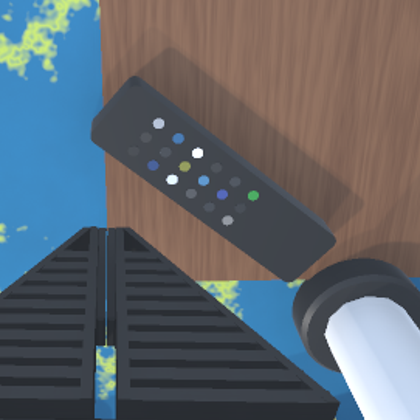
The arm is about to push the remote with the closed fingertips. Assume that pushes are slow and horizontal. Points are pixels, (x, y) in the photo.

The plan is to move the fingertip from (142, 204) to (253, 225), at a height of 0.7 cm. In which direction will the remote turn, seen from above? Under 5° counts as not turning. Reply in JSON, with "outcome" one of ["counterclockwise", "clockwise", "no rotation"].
{"outcome": "counterclockwise"}
